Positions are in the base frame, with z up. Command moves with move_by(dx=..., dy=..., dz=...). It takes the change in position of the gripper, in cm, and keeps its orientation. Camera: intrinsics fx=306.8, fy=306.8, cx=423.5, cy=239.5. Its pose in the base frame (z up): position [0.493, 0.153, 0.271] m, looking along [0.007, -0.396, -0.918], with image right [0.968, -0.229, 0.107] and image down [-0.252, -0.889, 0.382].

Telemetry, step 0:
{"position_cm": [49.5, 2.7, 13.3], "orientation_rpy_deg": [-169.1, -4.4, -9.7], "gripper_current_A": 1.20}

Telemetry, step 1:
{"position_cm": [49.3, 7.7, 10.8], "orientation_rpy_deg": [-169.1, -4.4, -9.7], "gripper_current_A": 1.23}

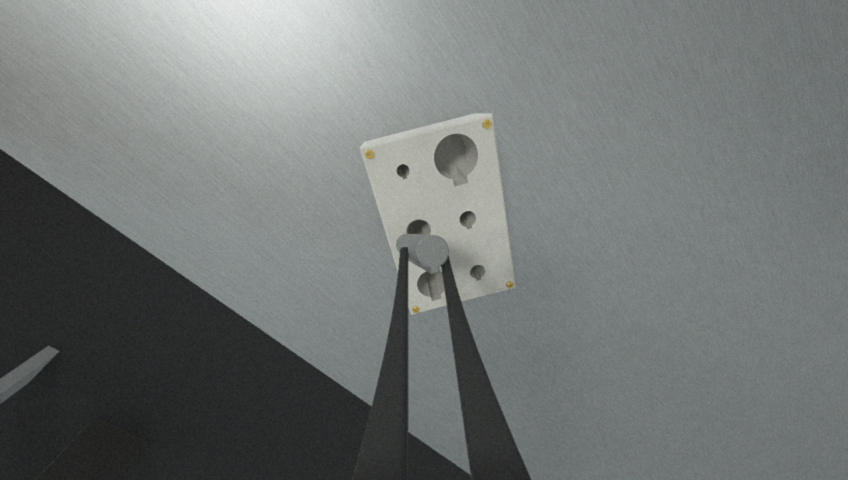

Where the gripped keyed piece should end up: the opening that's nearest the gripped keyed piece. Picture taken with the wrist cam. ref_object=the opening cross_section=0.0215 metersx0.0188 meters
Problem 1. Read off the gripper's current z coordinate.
10.8
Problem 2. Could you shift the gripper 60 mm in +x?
move_by(dx=6.0, dy=0.0, dz=0.0)
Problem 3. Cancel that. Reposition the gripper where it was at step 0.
move_by(dx=0.2, dy=-5.0, dz=2.5)
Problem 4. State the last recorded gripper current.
1.23 A
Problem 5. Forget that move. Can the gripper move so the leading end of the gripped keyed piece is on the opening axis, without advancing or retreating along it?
move_by(dx=1.2, dy=0.6, dz=0.0)
